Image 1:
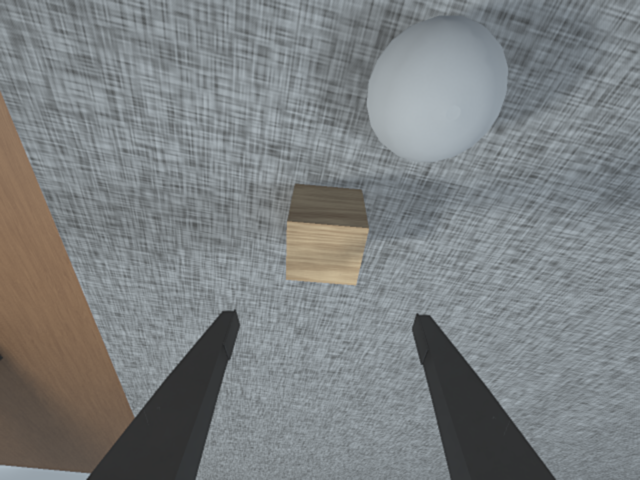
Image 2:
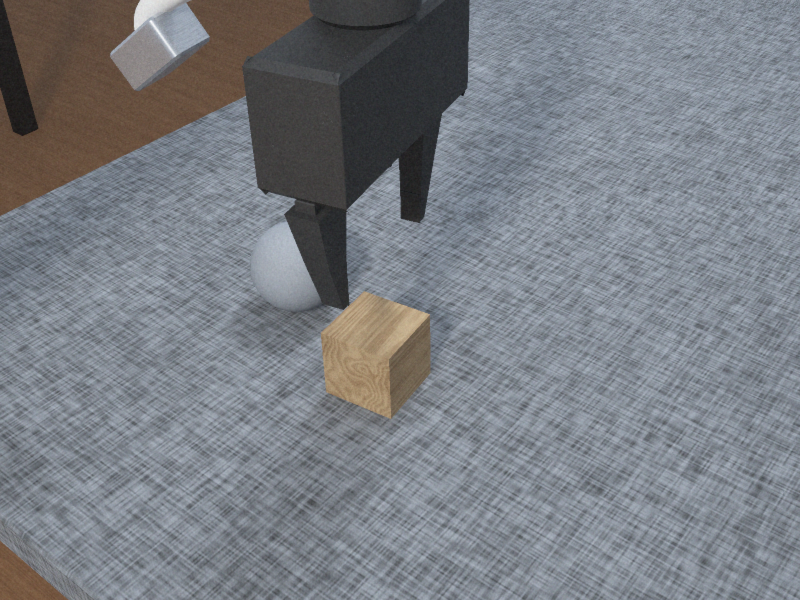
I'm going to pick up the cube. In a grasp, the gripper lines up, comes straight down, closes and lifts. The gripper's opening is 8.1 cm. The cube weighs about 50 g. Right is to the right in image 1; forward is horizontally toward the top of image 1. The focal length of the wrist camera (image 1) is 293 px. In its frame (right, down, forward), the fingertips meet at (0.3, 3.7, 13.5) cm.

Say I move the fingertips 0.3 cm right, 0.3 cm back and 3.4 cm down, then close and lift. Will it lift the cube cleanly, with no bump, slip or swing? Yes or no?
No
